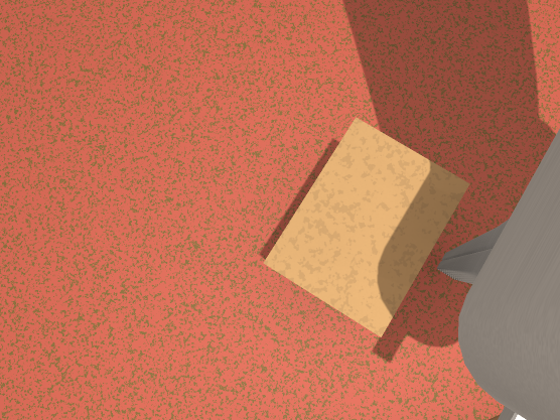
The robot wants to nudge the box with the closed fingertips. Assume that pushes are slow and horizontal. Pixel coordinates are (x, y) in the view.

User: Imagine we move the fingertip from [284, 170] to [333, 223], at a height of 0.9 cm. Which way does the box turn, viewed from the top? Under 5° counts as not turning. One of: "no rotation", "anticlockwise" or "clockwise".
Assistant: no rotation
